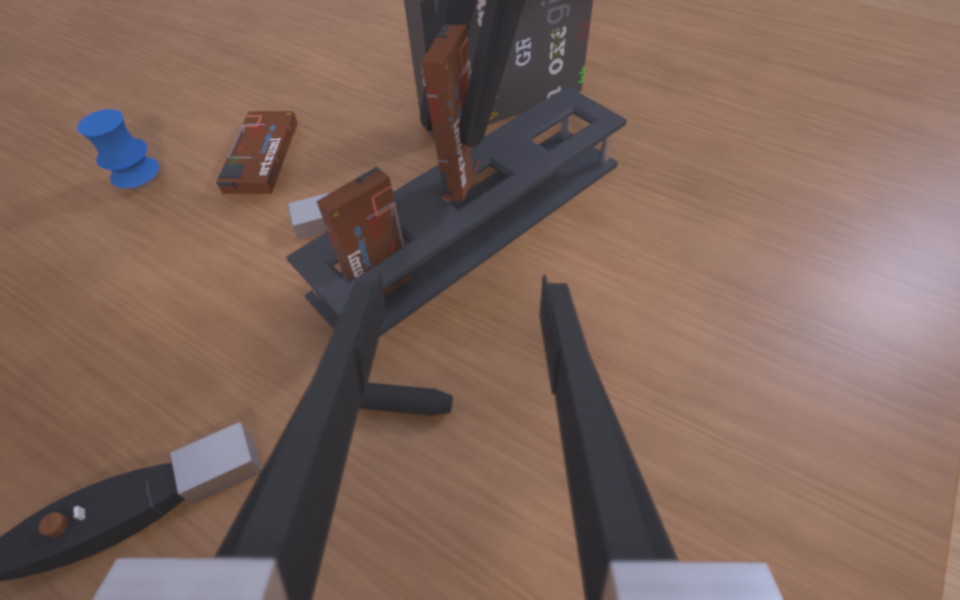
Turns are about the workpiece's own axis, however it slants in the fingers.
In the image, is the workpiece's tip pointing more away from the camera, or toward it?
away

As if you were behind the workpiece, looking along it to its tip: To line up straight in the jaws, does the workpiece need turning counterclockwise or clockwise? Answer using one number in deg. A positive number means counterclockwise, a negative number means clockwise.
-25.4

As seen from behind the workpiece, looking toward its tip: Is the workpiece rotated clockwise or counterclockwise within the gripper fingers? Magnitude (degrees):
counterclockwise, 25.4°

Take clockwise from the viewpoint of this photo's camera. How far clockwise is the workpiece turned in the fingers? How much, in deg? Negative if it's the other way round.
-25.4

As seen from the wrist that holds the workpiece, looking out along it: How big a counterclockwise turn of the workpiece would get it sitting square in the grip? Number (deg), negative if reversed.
-25.4
